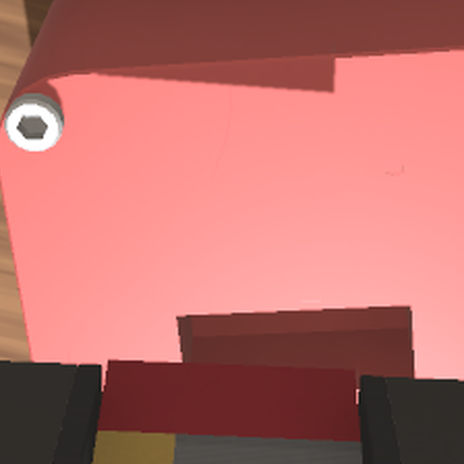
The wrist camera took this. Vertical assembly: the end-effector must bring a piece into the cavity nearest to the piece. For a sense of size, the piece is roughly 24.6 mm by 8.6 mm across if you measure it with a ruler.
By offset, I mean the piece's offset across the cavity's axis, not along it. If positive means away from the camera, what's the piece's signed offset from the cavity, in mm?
-11.0 mm
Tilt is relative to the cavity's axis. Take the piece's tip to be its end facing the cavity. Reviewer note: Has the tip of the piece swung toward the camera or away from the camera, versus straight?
The tip has swung 6° toward the camera.
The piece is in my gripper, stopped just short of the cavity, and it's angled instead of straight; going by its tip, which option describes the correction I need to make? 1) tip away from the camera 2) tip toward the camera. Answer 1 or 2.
1
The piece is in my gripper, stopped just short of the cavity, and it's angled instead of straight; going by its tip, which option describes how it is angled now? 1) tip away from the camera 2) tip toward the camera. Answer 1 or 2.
2
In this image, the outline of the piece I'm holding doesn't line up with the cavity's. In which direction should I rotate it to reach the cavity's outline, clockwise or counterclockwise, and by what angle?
Counterclockwise, 7°.
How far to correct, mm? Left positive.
-7.1 mm
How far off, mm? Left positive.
7.1 mm
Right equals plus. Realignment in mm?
7.1 mm
